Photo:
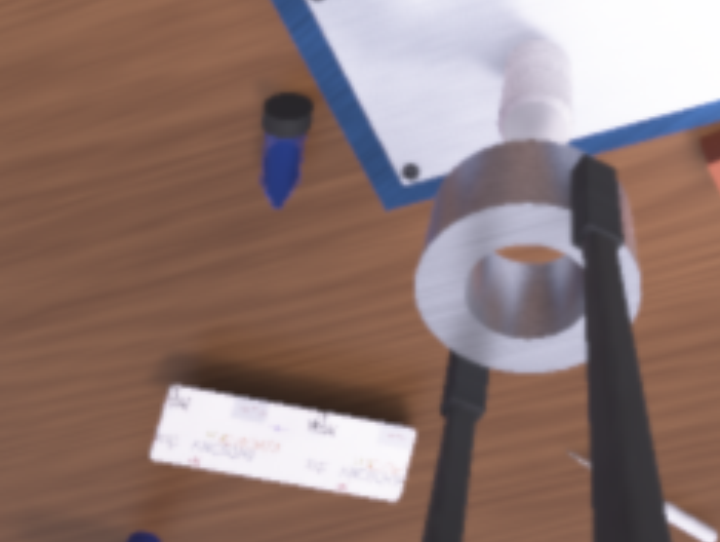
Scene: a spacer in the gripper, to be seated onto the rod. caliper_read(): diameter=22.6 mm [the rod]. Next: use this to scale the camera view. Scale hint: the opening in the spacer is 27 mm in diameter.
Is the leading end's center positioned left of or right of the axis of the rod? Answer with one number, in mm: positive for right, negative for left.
0
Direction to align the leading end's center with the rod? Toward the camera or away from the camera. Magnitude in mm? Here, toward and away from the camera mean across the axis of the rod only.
0 mm
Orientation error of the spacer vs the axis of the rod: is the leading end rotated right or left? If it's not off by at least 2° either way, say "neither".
neither
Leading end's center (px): [531, 221]
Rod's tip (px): [535, 128]
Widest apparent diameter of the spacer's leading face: 198 px
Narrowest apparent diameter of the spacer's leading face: 155 px
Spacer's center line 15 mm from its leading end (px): [529, 270]
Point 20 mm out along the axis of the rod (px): [533, 174]
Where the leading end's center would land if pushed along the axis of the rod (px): [536, 128]
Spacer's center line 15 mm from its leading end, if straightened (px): [529, 270]
